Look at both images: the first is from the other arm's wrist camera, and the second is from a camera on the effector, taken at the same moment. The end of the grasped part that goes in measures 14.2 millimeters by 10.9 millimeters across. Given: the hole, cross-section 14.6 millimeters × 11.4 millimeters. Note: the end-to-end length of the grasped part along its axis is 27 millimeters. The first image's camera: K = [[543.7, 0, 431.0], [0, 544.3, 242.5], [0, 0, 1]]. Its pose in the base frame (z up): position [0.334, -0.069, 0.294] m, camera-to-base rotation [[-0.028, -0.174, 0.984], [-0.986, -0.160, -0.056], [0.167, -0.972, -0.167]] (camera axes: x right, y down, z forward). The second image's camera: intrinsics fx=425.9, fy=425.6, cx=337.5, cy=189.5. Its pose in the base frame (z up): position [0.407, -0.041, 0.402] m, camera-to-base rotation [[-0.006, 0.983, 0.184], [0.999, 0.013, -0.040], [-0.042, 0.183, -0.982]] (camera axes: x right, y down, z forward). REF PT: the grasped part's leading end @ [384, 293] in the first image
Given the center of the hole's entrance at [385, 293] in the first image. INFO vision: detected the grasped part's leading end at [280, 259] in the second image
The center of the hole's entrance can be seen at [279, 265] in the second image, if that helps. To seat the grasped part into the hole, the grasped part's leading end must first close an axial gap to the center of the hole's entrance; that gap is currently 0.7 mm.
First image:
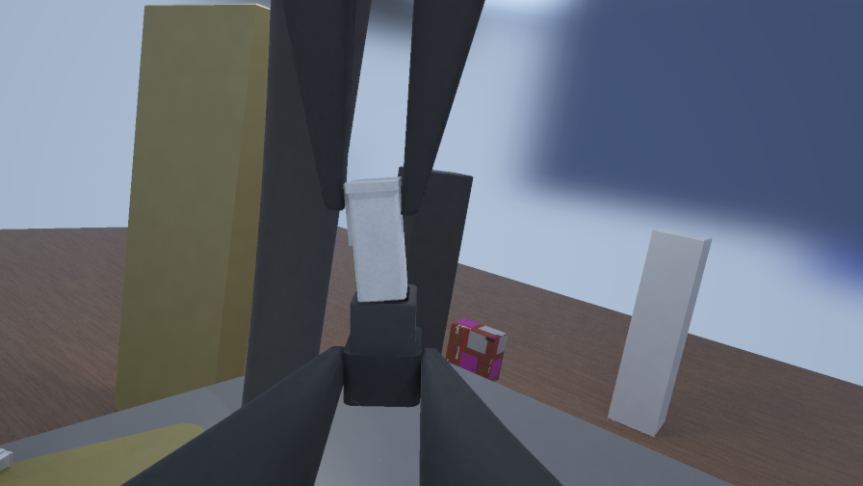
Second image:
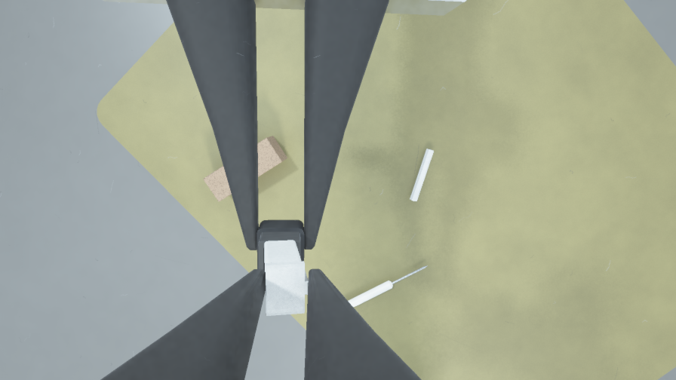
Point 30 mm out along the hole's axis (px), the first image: [387, 167]
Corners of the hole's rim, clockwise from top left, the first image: [365, 284], [409, 286], [408, 302], [358, 300]
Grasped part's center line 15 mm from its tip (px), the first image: [378, 230]
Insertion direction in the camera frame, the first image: [-0.03, 0.98, 0.17]
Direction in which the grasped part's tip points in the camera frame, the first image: [0.06, 0.98, 0.18]
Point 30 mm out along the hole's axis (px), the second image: [275, 302]
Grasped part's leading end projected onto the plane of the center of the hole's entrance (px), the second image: [280, 258]
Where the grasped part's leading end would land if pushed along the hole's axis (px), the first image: [383, 295]
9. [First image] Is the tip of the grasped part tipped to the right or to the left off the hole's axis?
Right
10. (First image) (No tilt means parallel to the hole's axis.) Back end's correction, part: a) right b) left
a
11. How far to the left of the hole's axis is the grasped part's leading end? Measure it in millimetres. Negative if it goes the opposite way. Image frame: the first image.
0.4
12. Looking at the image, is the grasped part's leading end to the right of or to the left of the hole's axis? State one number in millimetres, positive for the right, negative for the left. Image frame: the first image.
-0.4
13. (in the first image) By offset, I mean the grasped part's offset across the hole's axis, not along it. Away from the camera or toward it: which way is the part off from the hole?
toward
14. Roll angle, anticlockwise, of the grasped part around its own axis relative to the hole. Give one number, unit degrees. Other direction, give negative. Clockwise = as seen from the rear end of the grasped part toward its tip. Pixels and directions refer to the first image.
0
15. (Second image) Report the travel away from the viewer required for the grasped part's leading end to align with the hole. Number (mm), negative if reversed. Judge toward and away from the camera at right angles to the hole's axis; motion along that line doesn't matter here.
2.5
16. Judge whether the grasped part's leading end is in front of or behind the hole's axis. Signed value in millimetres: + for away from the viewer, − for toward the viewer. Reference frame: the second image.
-2.5
